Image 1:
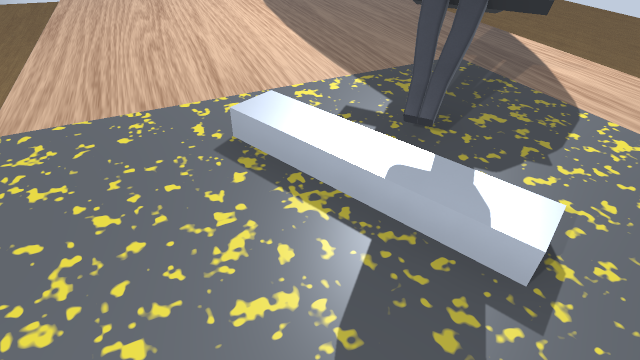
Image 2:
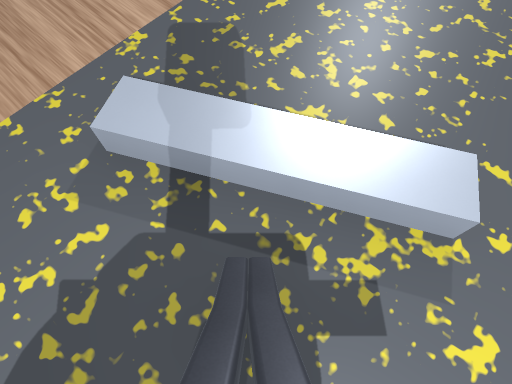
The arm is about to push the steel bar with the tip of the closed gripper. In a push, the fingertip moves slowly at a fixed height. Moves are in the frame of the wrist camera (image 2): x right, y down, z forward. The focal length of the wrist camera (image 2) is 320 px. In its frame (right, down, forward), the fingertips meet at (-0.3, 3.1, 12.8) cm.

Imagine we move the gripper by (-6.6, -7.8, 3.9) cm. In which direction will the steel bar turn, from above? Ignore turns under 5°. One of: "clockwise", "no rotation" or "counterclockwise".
clockwise

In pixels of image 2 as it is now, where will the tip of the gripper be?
(124, 101)

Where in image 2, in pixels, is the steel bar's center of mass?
(278, 152)
